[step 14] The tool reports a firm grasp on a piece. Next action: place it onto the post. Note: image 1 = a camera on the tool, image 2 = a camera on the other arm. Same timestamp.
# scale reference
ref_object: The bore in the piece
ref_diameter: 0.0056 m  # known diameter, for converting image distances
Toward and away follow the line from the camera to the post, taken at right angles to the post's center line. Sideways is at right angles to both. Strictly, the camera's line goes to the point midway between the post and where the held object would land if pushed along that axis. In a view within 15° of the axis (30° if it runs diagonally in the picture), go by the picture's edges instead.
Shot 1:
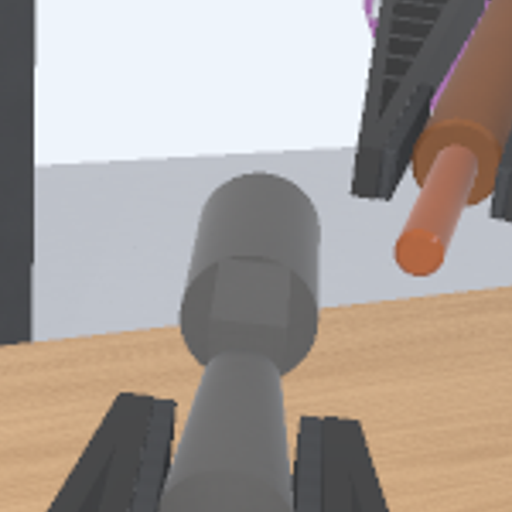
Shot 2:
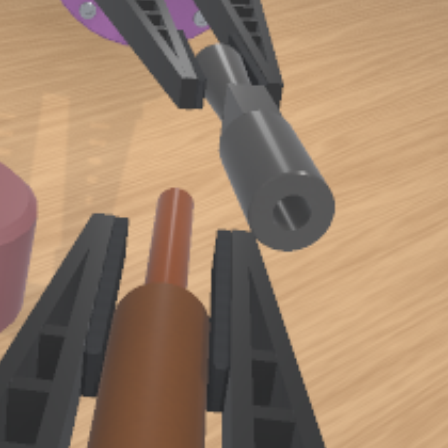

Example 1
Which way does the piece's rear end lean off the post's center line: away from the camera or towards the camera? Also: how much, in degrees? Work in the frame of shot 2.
1° towards

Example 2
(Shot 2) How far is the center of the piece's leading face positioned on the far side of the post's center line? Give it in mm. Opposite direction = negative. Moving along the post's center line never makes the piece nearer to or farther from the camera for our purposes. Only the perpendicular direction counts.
2

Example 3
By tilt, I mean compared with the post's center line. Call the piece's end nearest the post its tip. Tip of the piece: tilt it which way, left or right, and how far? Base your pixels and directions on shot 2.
10° to the left

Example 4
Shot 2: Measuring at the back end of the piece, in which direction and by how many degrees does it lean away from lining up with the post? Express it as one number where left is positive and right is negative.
+10°

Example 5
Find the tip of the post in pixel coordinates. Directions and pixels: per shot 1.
(418, 254)

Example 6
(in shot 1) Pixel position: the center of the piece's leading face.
(259, 230)

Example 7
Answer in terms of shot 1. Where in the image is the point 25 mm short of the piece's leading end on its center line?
(248, 321)

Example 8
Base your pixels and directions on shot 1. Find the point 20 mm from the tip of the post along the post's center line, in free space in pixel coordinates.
(388, 324)

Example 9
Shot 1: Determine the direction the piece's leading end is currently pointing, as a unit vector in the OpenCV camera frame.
[0.09, -0.39, 0.92]

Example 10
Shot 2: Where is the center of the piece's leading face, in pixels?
(291, 212)

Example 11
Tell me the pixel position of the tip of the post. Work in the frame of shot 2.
(175, 203)

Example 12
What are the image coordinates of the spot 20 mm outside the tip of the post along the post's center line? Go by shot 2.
(181, 151)

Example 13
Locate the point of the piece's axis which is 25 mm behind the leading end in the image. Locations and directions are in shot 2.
(257, 146)

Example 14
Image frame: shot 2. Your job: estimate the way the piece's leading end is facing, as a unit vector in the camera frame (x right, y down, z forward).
[0.12, 0.43, -0.89]

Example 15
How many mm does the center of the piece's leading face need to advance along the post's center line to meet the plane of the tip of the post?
1 mm

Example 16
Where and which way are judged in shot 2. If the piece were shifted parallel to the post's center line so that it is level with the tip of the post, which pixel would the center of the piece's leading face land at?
(292, 216)

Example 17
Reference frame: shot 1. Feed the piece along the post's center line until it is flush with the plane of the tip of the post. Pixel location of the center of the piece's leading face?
(261, 226)

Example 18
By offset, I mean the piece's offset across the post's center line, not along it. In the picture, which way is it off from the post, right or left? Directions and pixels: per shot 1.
left
